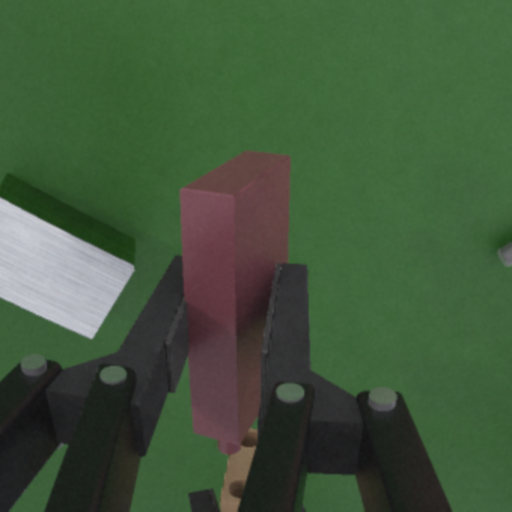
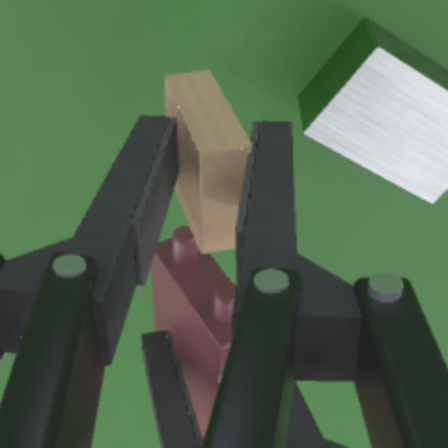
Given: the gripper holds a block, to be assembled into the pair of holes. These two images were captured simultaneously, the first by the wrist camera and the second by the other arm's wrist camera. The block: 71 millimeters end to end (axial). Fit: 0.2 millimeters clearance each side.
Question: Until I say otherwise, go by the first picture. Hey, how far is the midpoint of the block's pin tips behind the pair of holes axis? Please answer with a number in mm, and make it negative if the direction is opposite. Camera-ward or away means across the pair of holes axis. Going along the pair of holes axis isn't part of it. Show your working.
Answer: The first picture: tip at (243, 427), pair of holes at (244, 463)
The second picture: tip at (205, 261), pair of holes at (205, 206)
Let g be the gap along the axis, d the offset away from the first picture's camera, and s the offset to the right in the first picture
s ≈ 0.0 mm
In the first picture it looks 9.8 mm out along the axis: 0.63 g + 0.78 d = 9.8
In the second picture it looks 12.2 mm out along the axis: 0.77 g - 0.63 d + 0.07 s = 12.2
Solving: g = 15.7 mm, d = -0.1 mm
=> -0.1
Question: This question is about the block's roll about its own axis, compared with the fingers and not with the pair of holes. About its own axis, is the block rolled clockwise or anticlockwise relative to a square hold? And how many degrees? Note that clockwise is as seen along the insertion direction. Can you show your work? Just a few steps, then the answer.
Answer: Across its tip, its midline runs from (233, 424) to (253, 429)
Square in the fingers, that would run from (232, 426) to (254, 428)
So it's rolled about 15° clockwise
=> clockwise, 15°
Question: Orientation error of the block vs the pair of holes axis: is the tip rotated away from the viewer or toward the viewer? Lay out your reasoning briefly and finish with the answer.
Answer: Tip at (243, 427)
50 mm back along its center line: (240, 257)
If it were straight, that would be at (239, 271)
The difference has a component of 16.3 px away from the viewer
At about 2.42 px/mm, that's 16.3 / 2.42 = 6.7 mm
Its back end leans asin(6.7 / 50) = 8° that way, so its tip points toward the viewer
=> toward
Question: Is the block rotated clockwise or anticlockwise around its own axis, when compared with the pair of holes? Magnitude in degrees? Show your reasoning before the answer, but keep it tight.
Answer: Across its tip, its midline runs from (233, 424) to (253, 429)
Matched to the pair of holes, that would run from (232, 426) to (254, 428)
So it's rolled about 14° clockwise
=> clockwise, 14°
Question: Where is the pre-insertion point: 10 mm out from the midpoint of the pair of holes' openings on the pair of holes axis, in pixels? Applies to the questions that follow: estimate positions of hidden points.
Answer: (243, 440)
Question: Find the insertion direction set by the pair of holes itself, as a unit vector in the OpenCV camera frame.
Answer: [-0.04, 0.93, 0.37]
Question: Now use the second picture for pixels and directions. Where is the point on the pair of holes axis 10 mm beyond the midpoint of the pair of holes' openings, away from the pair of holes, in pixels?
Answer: (205, 242)
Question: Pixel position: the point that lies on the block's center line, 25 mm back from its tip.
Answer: (204, 324)
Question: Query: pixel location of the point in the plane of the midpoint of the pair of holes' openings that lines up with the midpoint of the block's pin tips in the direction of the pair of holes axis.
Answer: (205, 206)
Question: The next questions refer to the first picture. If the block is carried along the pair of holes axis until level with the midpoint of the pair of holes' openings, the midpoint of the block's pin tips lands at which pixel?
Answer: (244, 463)
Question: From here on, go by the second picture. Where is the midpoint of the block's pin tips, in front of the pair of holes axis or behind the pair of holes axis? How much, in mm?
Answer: in front, 0.1 mm
